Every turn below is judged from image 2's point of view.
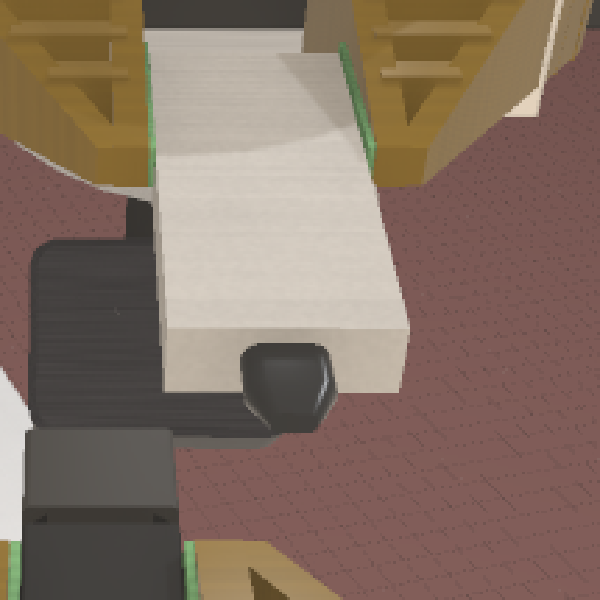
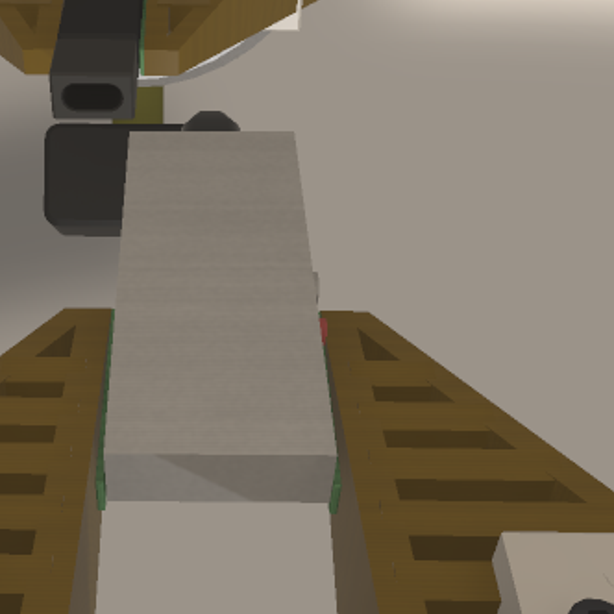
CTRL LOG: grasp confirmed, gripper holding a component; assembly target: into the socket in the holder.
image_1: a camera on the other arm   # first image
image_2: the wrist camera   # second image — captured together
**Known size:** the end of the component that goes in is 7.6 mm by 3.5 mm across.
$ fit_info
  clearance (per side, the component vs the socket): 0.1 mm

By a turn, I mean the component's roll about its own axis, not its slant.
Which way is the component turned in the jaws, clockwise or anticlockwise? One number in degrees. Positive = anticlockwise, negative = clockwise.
0
